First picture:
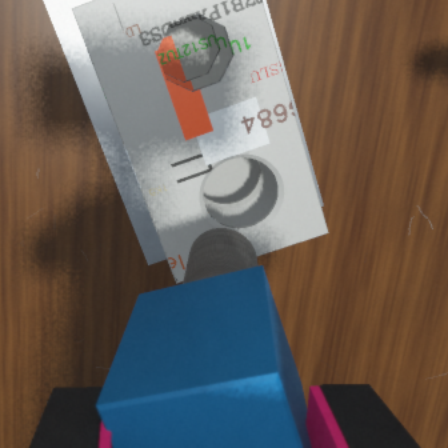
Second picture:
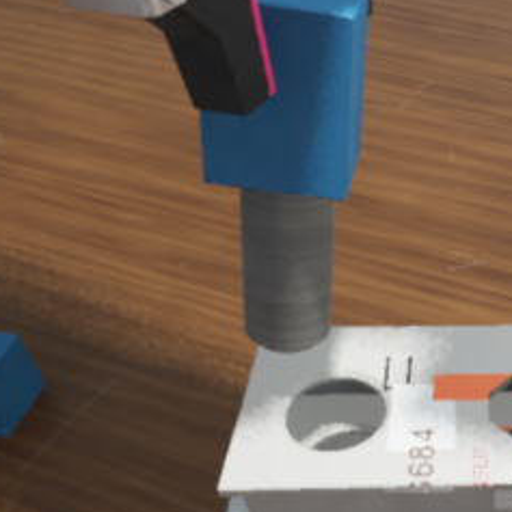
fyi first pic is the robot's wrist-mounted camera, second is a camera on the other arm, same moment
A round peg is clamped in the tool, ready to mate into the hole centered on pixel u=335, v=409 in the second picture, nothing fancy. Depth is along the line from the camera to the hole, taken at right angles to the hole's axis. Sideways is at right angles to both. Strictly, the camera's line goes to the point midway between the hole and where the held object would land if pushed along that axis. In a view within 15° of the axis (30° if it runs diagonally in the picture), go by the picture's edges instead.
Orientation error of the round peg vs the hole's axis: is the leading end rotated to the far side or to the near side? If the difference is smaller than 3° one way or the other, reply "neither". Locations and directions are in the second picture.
near side
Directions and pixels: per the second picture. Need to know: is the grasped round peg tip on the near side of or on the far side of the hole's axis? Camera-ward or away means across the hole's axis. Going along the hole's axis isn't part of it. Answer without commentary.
far side
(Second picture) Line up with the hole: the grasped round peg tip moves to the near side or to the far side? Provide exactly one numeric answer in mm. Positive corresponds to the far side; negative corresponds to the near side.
-13.9
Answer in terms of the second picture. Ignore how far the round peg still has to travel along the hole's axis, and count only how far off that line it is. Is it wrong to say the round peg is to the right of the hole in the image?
Yes
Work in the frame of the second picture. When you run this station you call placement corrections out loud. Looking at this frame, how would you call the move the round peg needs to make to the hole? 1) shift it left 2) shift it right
2
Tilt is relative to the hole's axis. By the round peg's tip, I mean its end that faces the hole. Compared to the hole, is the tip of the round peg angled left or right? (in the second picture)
Left.
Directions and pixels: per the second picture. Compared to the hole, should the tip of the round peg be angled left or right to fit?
Right.
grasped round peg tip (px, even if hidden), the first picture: (222, 256)
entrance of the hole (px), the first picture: (241, 195)
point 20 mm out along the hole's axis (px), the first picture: (260, 224)
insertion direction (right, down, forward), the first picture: [-0.02, -0.25, 0.97]
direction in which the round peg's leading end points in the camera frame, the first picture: [0.20, -0.17, 0.97]
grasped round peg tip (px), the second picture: (287, 335)
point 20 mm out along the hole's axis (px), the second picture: (321, 343)
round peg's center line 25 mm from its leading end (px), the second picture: (288, 231)
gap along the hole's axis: 11.7 mm
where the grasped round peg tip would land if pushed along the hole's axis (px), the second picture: (297, 372)
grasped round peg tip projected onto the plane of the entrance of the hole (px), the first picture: (214, 237)
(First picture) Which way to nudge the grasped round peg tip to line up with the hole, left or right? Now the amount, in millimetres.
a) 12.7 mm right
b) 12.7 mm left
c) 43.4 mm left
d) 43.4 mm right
a
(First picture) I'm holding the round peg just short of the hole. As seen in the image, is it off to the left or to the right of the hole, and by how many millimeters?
To the left, 12.7 mm
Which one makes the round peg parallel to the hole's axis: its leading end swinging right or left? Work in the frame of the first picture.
left
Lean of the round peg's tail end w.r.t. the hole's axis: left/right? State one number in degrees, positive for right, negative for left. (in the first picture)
-9
